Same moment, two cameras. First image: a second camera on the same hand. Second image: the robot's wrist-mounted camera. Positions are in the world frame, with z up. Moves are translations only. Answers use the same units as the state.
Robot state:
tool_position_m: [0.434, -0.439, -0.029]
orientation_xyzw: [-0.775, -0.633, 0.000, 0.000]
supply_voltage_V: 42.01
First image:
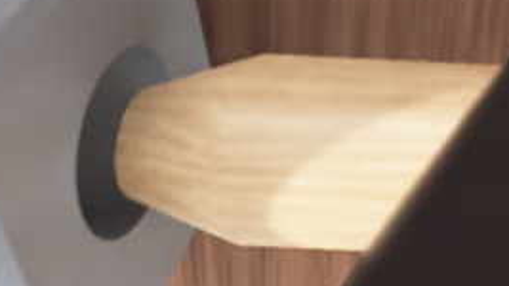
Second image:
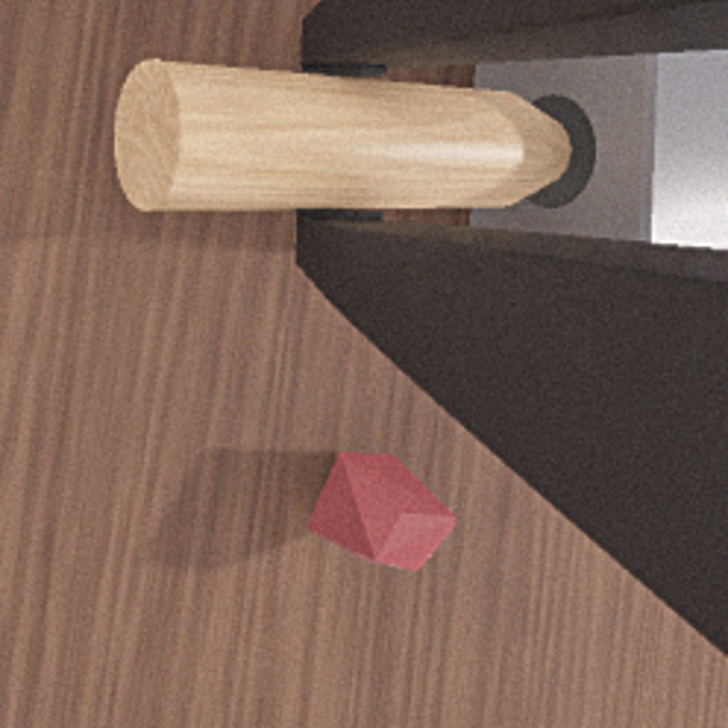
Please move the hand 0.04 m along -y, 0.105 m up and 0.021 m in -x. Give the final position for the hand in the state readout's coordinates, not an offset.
[0.413, -0.479, 0.076]
